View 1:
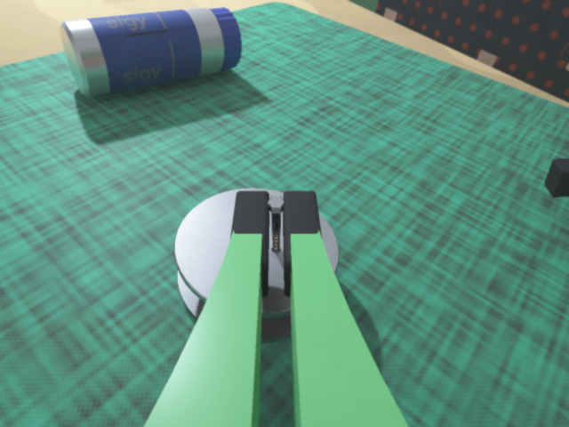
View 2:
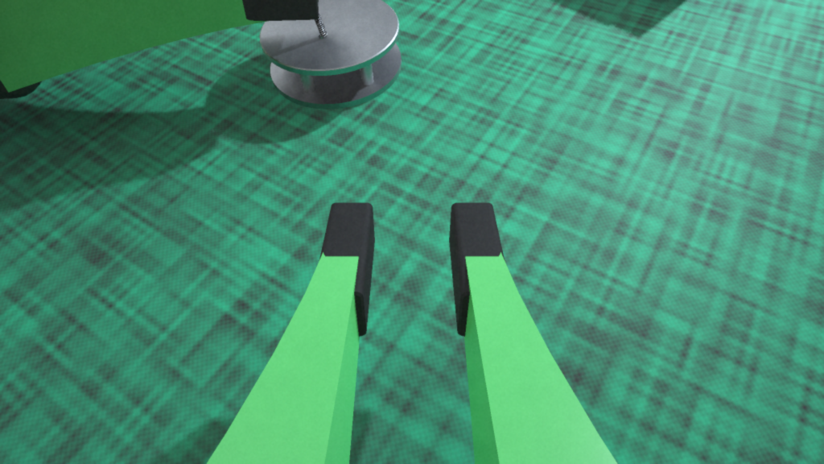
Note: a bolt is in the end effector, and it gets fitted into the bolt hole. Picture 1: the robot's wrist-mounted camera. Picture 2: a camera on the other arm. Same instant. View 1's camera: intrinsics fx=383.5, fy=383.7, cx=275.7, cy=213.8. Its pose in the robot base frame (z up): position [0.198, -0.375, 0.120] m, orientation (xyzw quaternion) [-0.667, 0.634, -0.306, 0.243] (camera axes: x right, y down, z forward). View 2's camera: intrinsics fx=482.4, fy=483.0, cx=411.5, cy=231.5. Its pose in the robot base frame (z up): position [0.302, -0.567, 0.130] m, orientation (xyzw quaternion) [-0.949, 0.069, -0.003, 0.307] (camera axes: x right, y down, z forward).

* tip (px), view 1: [276, 246]
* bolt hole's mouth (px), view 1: [276, 249]
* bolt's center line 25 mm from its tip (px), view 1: [276, 203]
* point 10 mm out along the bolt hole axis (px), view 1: [279, 229]
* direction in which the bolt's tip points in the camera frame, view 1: [0.00, 0.58, 0.82]
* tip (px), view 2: [324, 35]
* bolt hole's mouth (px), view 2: [322, 36]
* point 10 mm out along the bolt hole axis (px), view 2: [317, 13]
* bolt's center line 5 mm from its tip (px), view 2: [319, 23]
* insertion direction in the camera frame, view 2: [0.04, 0.58, 0.81]
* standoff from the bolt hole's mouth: 0 mm
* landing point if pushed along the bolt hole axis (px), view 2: [324, 36]
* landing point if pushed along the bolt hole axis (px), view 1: [276, 247]

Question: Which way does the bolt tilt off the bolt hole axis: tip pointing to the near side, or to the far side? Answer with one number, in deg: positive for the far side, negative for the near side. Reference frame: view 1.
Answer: 11.1

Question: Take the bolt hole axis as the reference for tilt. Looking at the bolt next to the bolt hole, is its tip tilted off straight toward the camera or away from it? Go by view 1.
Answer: Its tip is tilted off away from the camera.

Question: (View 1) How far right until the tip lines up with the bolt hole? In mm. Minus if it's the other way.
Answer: 0

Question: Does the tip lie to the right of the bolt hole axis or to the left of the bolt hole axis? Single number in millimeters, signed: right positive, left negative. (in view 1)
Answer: 0

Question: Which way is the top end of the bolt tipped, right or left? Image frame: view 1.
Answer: It's tipped left.
